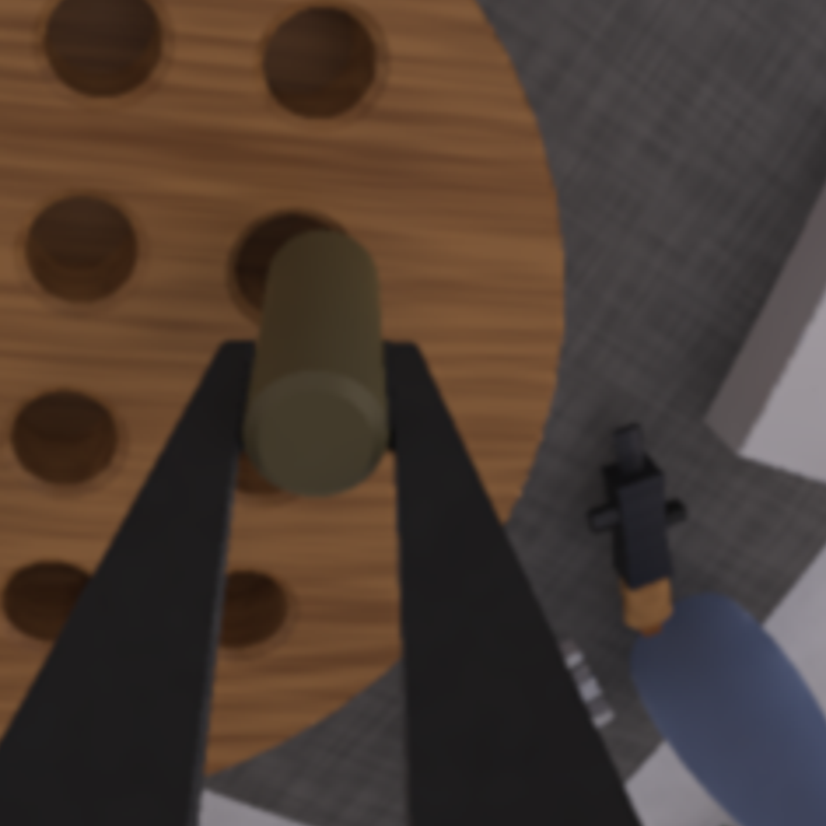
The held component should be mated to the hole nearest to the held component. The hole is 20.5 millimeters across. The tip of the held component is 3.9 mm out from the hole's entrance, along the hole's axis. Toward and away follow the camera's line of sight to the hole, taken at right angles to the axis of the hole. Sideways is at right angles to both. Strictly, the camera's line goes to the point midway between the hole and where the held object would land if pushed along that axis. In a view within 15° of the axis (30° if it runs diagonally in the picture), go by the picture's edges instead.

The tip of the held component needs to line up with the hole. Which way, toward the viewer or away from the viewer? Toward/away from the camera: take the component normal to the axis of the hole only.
toward
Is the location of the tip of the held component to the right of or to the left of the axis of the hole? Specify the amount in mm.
right, 4 mm
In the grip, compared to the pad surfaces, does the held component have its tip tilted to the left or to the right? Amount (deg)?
0°
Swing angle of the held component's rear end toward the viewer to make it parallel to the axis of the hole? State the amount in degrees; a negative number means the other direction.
-5
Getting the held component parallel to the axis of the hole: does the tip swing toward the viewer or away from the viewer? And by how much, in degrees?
toward, 5°
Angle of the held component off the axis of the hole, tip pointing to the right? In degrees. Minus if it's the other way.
+11
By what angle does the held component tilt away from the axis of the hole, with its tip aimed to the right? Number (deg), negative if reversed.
+11
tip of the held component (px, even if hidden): [323, 278]
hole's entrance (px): [292, 270]
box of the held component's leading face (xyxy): [279, 237, 367, 318]
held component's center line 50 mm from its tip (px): [317, 403]
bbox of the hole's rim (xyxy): [236, 217, 347, 322]
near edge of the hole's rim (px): [268, 224]
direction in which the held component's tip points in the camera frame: [0.04, -0.24, 0.97]
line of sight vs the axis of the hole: 23°
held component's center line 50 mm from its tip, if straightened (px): [389, 401]
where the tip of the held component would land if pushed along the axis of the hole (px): [319, 270]
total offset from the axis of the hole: 5 mm
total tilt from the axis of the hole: 12°
